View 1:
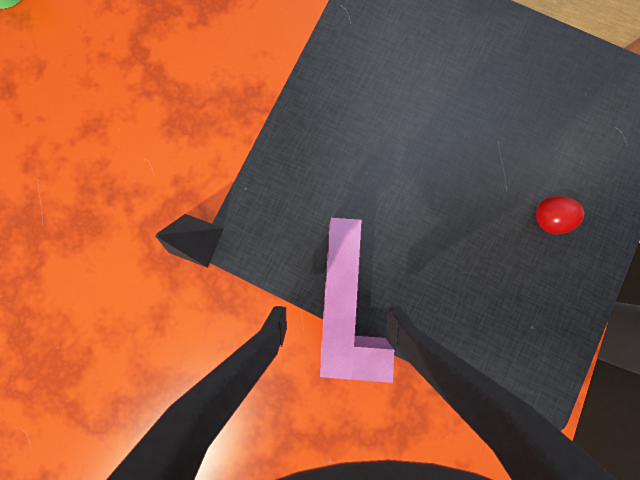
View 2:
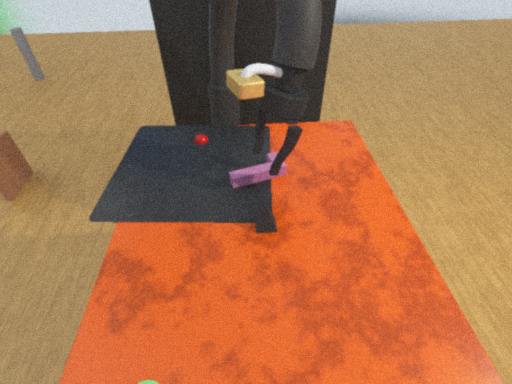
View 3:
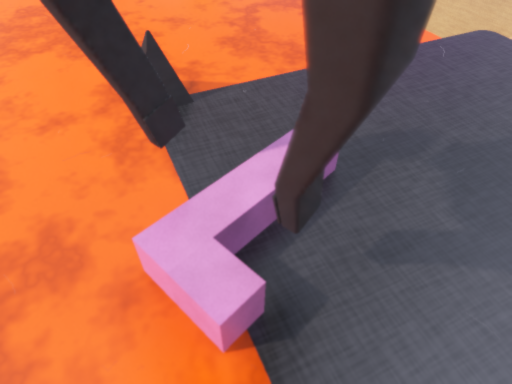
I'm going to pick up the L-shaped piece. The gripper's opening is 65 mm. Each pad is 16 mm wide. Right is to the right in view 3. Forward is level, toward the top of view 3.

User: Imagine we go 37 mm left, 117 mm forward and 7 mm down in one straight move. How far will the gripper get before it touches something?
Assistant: About 80 mm
